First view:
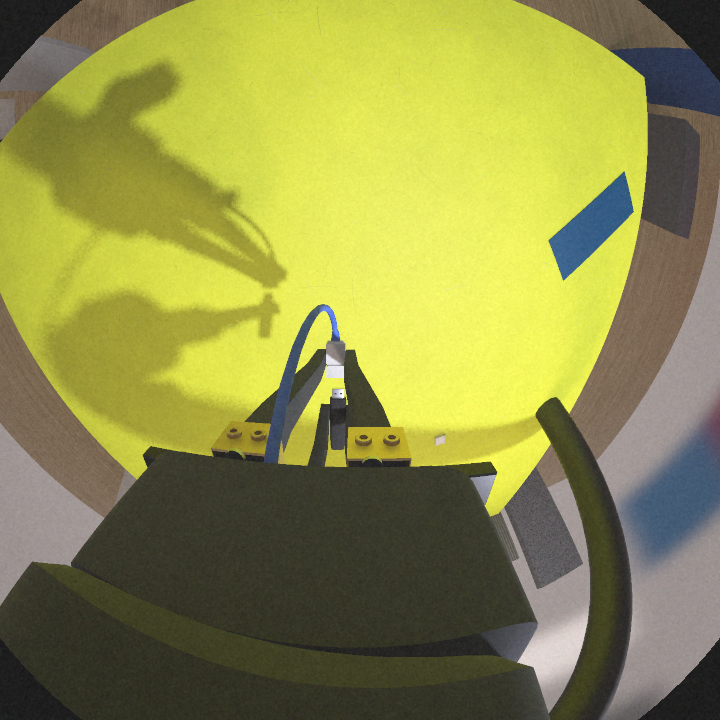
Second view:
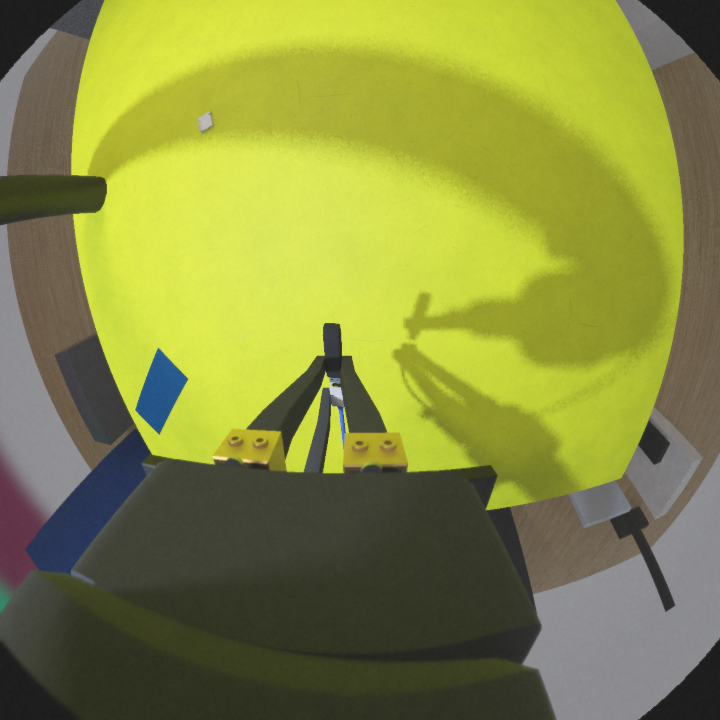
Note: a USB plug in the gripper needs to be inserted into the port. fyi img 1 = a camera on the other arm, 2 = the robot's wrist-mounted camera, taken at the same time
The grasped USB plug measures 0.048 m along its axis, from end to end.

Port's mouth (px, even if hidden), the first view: (335, 376)
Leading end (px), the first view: (338, 388)
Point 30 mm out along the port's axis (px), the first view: (336, 416)
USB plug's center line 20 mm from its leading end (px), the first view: (337, 414)
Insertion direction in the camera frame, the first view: [0.02, -0.96, -0.28]
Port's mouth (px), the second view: (338, 385)
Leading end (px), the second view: (335, 381)
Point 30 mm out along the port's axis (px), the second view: (335, 355)
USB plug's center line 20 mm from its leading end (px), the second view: (333, 360)
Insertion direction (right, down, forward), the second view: [0.01, 0.70, 0.71]
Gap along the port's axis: 0.73 cm
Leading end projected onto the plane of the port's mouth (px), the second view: (335, 388)
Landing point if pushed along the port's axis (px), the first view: (338, 377)

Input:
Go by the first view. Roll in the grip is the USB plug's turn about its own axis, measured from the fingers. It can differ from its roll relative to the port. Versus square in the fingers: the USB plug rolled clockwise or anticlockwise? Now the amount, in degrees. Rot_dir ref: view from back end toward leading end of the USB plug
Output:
6° clockwise

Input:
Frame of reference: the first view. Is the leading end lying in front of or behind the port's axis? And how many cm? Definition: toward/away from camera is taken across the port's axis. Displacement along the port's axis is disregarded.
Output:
0.30 cm in front

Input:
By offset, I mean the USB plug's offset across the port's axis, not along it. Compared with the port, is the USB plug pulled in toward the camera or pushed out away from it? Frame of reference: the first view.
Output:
Pulled in

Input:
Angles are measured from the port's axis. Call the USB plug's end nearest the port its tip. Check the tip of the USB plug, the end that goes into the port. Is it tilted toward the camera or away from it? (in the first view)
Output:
Toward the camera

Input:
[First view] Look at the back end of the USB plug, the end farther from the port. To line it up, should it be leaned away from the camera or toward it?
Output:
Toward it

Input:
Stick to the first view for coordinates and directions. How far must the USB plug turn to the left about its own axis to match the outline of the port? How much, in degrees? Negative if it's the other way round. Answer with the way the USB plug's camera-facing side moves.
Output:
1

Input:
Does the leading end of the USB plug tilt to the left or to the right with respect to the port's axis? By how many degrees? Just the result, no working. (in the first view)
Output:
1° right

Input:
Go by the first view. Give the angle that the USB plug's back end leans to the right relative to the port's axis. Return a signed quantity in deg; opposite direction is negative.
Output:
-1
